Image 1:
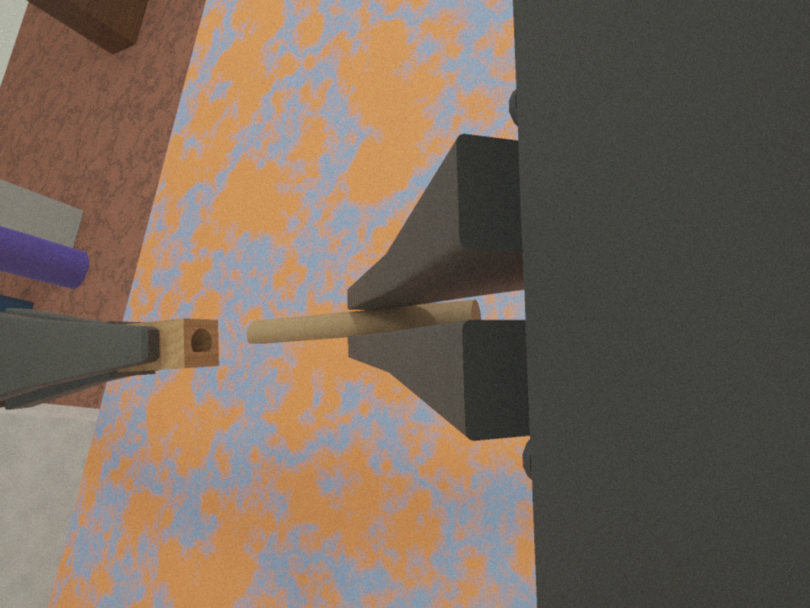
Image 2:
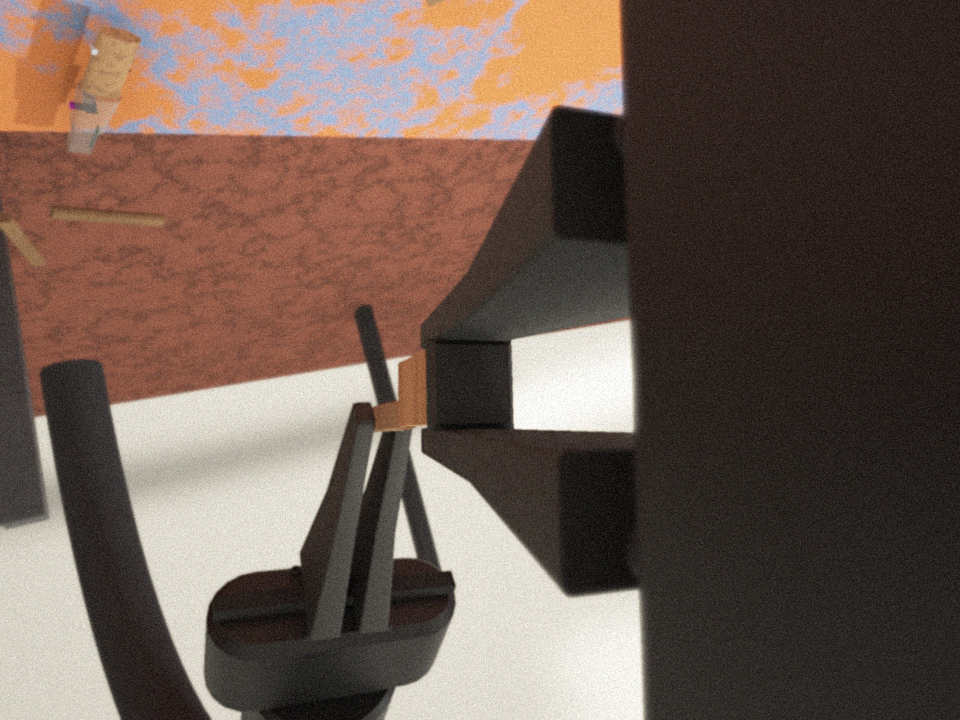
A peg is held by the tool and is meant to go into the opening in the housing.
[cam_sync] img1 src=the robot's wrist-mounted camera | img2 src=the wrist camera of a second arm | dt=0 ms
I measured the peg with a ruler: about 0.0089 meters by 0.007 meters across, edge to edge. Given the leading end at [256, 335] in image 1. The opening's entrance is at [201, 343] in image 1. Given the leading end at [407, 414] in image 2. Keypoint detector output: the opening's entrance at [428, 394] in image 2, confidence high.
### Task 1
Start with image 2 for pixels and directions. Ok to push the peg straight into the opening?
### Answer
Not yet. Move the peg 0.41 cm up in the image. Then slide it straight in.
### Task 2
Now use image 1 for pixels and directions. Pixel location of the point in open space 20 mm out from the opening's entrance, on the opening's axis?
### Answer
[251, 339]
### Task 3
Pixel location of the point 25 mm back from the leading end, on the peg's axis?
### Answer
[328, 329]
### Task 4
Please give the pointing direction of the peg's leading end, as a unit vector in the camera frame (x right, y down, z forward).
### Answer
[-0.92, 0.09, 0.39]
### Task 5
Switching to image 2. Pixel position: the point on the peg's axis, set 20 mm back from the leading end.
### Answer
[391, 416]
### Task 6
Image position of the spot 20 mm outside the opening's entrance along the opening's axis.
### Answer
[408, 399]
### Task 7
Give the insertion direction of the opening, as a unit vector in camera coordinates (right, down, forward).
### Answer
[0.34, -0.12, -0.93]
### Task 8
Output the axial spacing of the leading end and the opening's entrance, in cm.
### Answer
2.49
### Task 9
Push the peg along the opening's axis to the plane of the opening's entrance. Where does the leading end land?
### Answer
[432, 410]
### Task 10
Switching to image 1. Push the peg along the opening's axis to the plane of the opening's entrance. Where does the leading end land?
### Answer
[192, 340]
